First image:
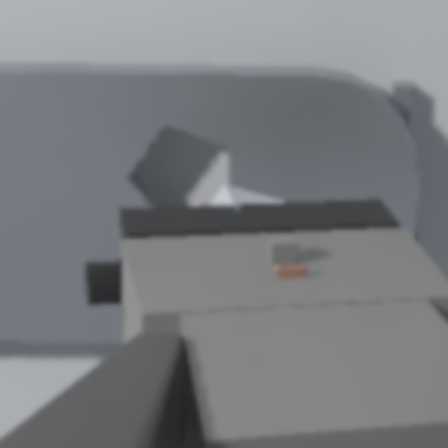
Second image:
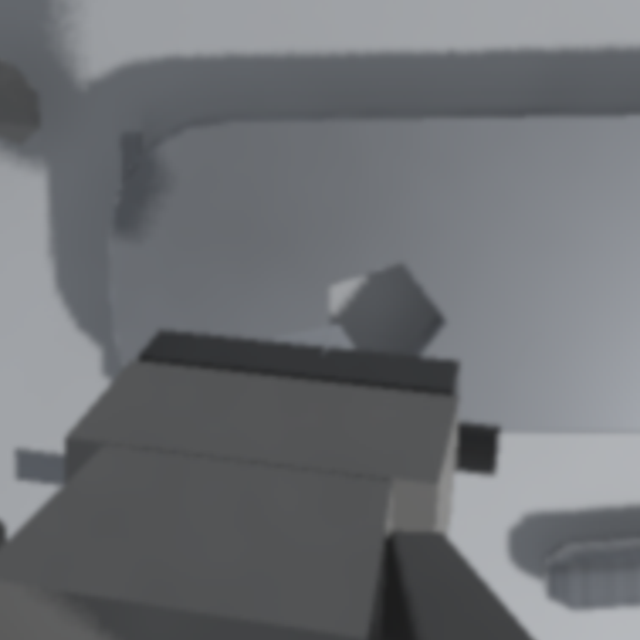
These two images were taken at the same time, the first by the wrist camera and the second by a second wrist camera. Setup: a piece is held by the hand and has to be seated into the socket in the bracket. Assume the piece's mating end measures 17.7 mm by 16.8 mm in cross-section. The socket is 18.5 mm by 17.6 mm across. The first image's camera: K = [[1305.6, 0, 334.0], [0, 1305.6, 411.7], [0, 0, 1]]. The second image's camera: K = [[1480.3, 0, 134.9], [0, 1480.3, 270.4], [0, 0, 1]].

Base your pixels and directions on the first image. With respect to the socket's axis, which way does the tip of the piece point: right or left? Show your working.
Tip at [240, 235]
50 mm back along its center line: [310, 375]
If it were straight, that would be at [220, 378]
The difference has a component of 87.5 px right
At about 7.87 px/mm, that's 87.5 / 7.87 = 11.1 mm
Its back end leans asin(11.1 / 50) = 13° that way, so its tip points left
=> left
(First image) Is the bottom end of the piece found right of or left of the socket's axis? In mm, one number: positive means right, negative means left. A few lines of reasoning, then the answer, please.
Tip at [240, 235], socket at [184, 179]
Gap along the axis ≈ 25.8 mm
Pushed straight in, it lands at [248, 182]
Its miss has a component of 63.4 px right
Scale that way ≈ 5.69 px/mm
Offset = 63.4 / 5.69 = 11.1 mm
=> 11.1
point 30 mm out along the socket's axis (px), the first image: [166, 241]
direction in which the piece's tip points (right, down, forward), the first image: [-0.24, -0.47, 0.85]
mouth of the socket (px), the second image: [380, 322]
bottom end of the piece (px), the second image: [316, 380]
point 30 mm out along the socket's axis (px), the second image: [402, 394]
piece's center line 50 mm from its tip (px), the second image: [235, 543]
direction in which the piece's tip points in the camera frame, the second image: [0.29, -0.28, 0.91]
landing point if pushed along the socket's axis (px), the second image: [307, 320]
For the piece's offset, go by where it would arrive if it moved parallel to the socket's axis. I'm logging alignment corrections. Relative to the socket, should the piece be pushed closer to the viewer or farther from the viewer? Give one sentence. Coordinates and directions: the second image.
It should be pushed farther from the viewer.
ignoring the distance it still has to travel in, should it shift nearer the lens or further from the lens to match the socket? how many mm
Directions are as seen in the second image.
further from the lens, 2.8 mm
